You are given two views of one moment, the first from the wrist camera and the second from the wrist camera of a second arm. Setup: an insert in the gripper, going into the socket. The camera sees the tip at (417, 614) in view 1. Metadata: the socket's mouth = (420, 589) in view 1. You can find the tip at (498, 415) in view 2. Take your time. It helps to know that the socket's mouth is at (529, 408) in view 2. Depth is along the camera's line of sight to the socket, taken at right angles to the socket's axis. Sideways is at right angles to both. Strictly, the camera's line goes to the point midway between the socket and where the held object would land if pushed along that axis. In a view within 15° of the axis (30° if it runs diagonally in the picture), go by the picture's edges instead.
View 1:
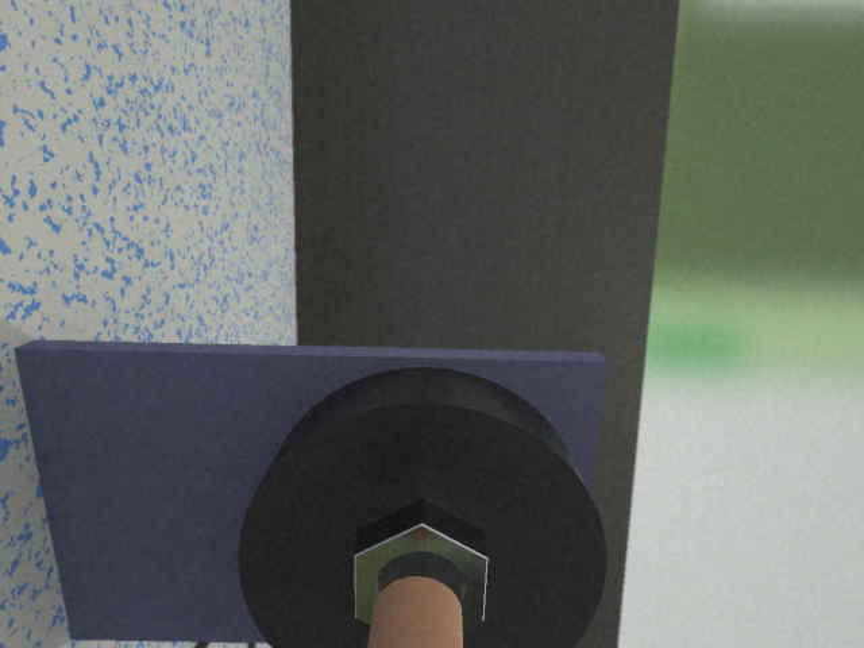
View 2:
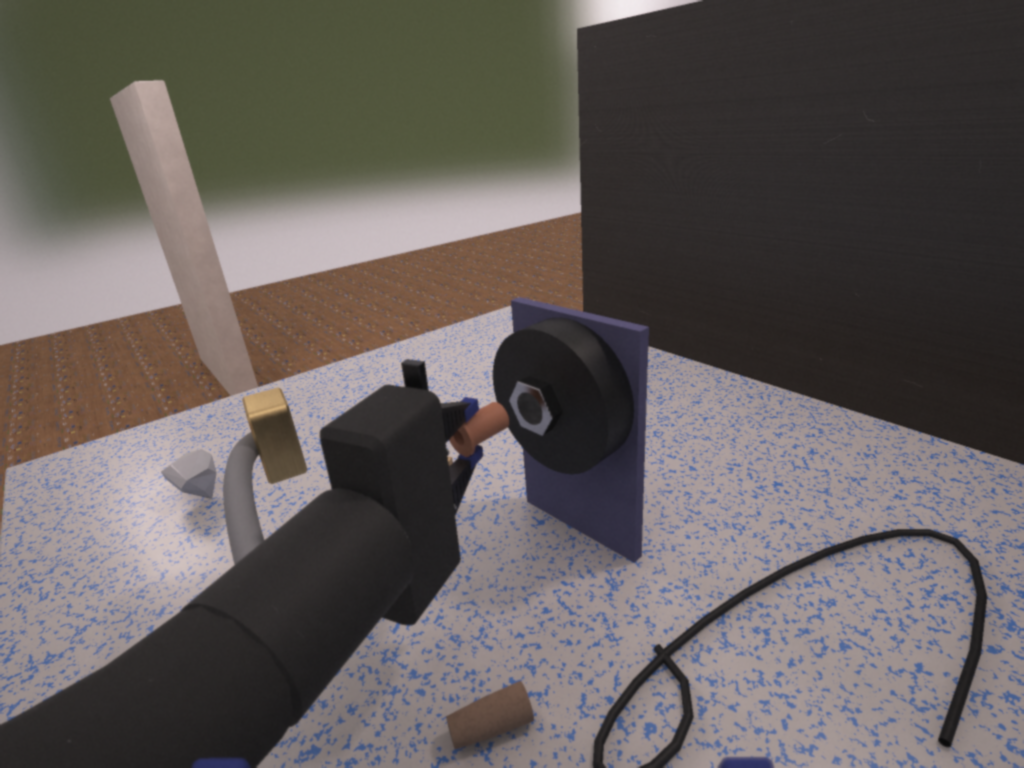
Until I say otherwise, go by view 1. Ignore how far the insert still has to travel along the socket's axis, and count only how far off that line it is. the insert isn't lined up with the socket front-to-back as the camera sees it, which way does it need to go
back, away from the camera
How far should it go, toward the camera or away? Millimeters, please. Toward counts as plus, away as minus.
-10 mm
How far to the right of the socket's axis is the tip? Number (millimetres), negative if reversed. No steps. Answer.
0
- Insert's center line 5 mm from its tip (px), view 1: (416, 633)
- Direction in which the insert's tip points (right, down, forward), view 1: [0.02, -0.25, 0.97]
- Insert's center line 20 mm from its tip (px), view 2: (473, 429)
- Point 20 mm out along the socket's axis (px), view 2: (506, 421)
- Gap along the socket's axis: 17 mm
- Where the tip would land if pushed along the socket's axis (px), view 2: (518, 404)
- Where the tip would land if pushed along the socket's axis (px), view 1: (419, 556)
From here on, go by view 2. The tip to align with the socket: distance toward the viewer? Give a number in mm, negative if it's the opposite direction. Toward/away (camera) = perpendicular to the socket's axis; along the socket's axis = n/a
8
